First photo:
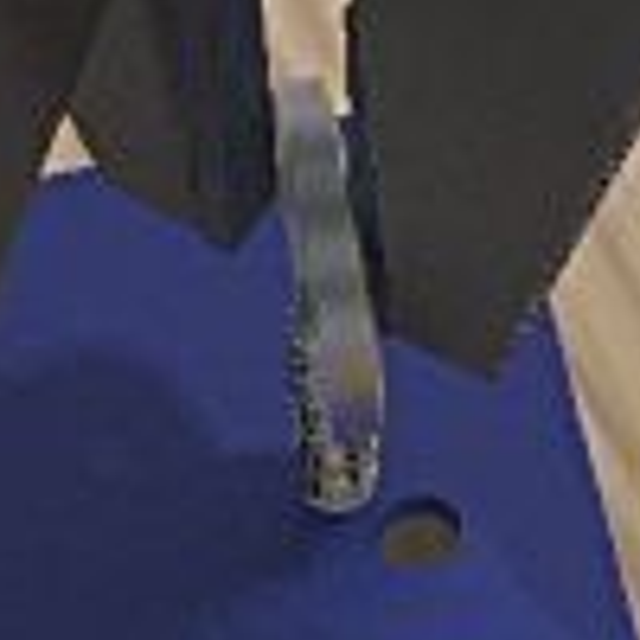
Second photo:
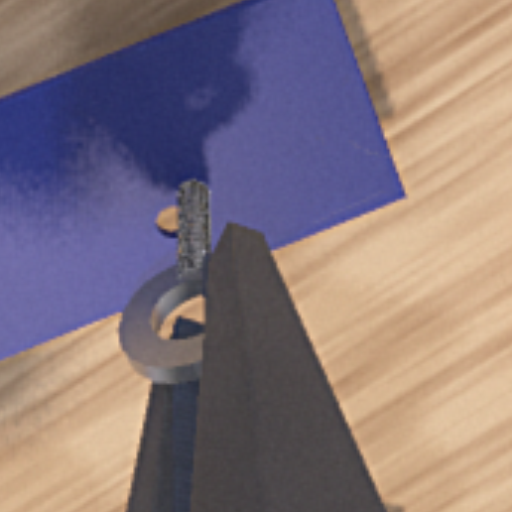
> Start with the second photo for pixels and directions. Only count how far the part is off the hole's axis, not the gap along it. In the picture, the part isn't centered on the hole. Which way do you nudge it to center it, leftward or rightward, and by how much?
Leftward, 4 mm

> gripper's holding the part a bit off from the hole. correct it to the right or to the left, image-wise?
to the left

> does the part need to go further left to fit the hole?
yes

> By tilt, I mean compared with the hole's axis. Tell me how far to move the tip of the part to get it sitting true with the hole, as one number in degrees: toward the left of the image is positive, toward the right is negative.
8.1°

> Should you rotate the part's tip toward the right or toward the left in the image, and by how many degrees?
Toward the left, 8.1°

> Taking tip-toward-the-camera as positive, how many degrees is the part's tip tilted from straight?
3.7 degrees

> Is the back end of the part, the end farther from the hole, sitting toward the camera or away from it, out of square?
Away from it

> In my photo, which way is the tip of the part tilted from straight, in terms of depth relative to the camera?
Toward the camera

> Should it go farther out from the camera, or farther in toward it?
Farther out from the camera, 5 mm.
